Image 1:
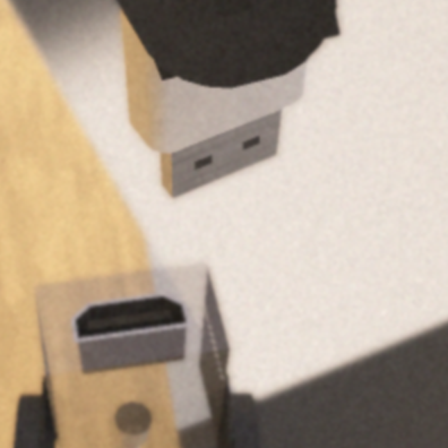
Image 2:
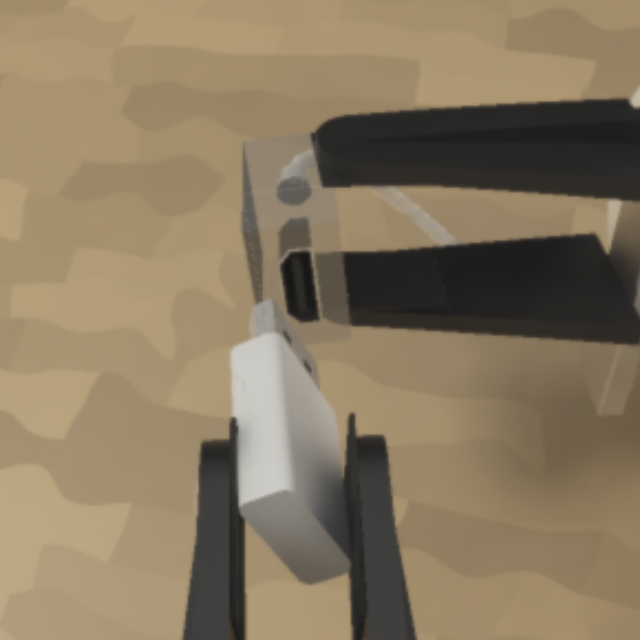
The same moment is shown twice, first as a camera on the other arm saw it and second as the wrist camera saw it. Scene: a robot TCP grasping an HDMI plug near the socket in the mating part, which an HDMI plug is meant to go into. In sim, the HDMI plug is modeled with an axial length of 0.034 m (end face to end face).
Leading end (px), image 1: (215, 166)
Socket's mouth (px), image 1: (129, 315)
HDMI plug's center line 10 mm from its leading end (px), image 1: (218, 101)
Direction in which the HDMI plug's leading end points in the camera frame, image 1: [0.06, 0.49, 0.87]
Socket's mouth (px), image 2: (299, 287)
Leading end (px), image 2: (280, 336)
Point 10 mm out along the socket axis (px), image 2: (301, 328)
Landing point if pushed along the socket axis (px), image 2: (277, 234)
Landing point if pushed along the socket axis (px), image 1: (205, 292)
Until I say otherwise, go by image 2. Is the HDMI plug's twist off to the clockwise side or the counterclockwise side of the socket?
counterclockwise
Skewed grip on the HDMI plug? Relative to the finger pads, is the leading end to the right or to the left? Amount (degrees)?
Left, 3 degrees
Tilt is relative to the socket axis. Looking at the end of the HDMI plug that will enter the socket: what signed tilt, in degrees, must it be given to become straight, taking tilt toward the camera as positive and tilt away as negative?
-2°
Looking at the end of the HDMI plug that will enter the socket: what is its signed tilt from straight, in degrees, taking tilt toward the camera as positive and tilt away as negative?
2°
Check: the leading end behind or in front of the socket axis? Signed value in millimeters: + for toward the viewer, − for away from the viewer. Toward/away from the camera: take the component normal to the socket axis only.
+10.6
